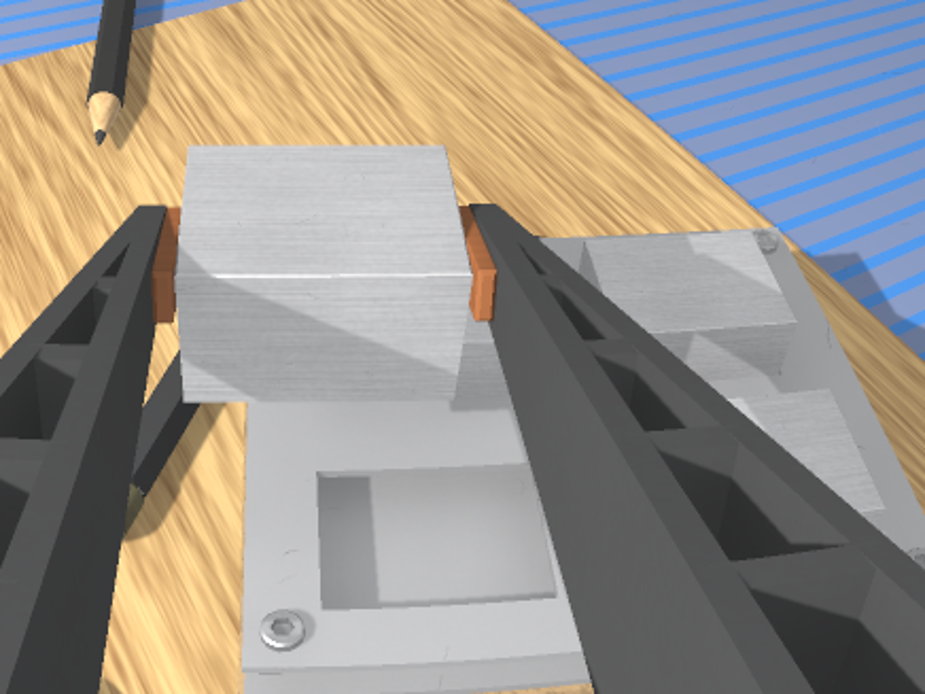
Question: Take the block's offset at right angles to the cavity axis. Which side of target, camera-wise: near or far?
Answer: Far.

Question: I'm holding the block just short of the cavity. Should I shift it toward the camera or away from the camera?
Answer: I should shift it toward the camera.

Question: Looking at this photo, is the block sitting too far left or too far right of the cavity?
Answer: It's sitting too far left.

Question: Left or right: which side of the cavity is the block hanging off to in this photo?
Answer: left
